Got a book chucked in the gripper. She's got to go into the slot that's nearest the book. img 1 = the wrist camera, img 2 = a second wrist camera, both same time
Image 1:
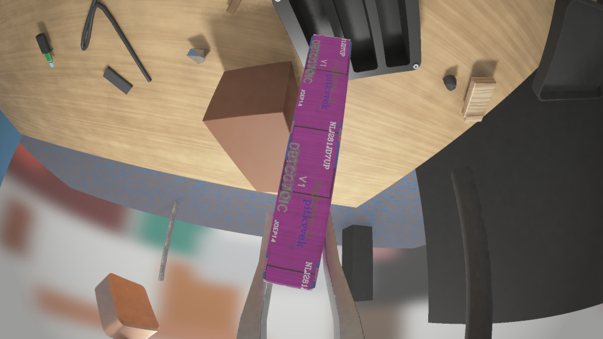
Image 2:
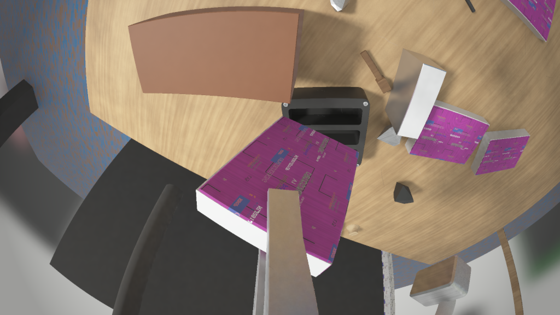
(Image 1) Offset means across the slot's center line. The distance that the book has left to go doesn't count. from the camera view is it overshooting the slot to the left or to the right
to the right

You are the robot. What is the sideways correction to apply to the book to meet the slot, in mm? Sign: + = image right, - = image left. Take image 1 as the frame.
-4.2 mm

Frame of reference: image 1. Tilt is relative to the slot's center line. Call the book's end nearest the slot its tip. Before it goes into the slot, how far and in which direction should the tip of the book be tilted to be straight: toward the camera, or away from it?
17° away from the camera

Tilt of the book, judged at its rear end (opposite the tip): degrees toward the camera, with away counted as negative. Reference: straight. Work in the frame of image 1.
-17°

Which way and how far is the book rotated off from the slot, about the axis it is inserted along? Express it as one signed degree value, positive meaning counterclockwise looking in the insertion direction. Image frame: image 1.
-21°

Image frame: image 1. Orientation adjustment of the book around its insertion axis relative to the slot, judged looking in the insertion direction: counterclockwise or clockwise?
counterclockwise

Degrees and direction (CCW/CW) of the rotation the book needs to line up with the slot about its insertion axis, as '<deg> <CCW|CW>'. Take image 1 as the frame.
21 CCW

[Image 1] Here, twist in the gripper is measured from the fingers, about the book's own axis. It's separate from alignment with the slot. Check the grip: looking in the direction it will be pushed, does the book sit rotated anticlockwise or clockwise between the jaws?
It sits rotated anticlockwise between the jaws.

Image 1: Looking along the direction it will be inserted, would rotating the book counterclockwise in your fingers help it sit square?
No

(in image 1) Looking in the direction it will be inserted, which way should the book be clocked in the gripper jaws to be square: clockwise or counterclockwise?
Clockwise

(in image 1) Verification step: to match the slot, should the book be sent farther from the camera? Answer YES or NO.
NO

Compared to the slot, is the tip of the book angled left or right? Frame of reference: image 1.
Right.
